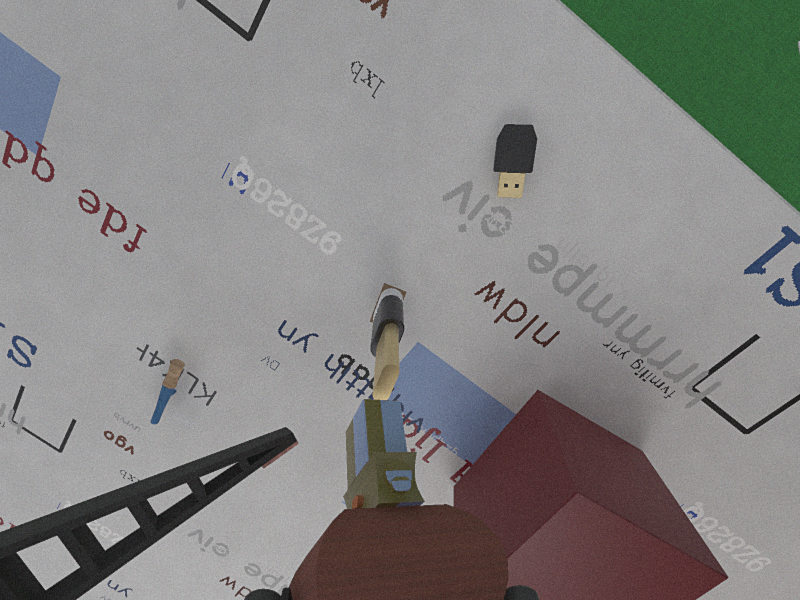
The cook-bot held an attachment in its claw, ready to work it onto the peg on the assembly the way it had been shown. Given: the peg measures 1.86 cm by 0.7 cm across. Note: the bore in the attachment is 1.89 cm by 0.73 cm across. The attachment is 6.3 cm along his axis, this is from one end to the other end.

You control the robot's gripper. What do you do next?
Swing the attachment's rear end 8° left and 23° closer to the camera, pivoting on its leading end. Turn it 2° clockwise, as seen from its rear end. Move the attachment 4.8 mm right and 3.1 mm closer to the camera. Then push it straight on.
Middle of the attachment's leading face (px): (371, 416)
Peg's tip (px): (385, 383)
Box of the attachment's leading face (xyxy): [345, 398, 400, 432]
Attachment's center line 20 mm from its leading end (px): (376, 474)
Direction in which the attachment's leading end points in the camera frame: [-0.13, -0.72, 0.68]
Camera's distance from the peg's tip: 15.1 cm
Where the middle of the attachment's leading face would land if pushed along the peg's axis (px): (373, 389)
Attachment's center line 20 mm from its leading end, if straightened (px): (368, 460)
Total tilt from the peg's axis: 25°
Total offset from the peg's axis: 5.7 mm
